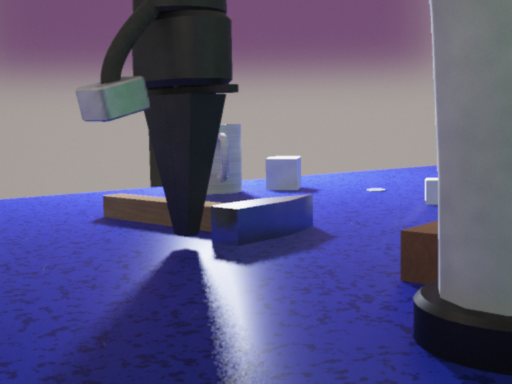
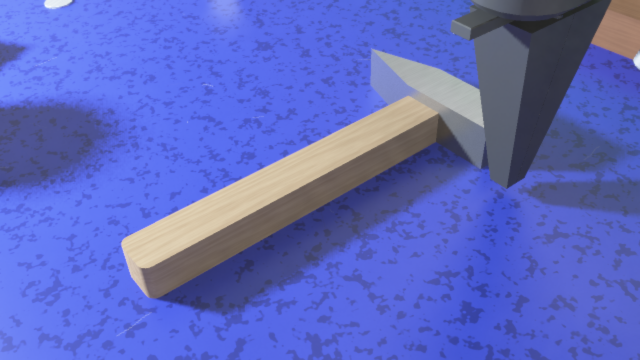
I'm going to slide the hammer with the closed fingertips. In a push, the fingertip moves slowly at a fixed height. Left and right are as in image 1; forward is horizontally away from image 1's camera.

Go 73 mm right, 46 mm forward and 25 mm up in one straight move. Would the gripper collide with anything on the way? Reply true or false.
true
